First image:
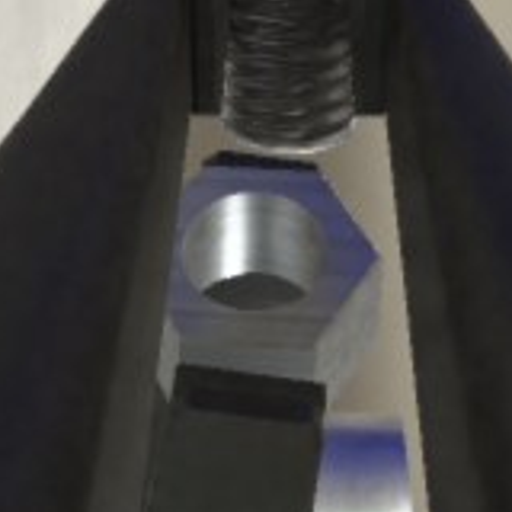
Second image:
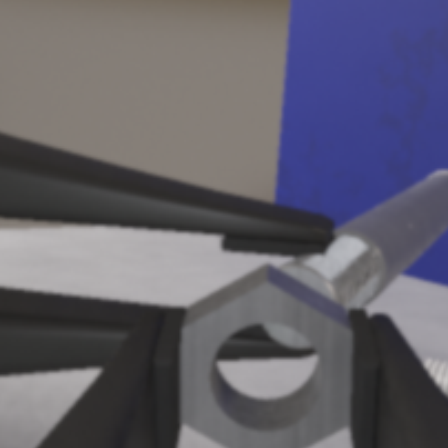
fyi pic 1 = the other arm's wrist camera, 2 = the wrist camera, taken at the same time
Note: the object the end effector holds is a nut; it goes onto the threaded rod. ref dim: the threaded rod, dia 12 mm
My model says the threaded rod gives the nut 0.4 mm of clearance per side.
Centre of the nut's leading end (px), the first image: (255, 249)
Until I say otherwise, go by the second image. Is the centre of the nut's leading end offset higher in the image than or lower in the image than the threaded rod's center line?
Lower
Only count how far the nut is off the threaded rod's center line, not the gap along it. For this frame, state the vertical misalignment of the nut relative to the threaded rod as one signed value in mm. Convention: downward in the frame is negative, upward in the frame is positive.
-2.8 mm
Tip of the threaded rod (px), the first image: (288, 125)
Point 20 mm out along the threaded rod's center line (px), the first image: (286, 342)
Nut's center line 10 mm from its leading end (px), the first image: (253, 328)
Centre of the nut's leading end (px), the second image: (266, 349)
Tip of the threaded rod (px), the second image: (296, 307)
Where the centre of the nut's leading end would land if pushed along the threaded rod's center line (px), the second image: (294, 327)
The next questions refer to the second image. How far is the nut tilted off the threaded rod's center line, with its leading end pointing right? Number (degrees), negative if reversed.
-19.0
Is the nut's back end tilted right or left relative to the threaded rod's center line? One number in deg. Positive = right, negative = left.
19.0
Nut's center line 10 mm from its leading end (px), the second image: (266, 377)
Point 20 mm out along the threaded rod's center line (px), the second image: (243, 346)
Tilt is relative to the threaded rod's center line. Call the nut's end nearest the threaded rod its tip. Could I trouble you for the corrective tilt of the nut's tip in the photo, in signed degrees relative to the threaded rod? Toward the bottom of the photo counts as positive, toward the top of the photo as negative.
+1.9°
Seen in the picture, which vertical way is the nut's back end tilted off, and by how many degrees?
Down, 1.9°
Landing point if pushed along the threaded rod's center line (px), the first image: (255, 125)
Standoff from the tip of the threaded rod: 11.3 mm
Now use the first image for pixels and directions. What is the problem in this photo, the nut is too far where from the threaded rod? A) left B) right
A
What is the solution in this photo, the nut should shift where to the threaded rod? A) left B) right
B
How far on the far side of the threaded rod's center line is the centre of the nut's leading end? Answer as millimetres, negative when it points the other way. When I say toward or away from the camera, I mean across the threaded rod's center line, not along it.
-0.1
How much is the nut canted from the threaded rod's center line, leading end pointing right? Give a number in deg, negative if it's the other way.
0.7
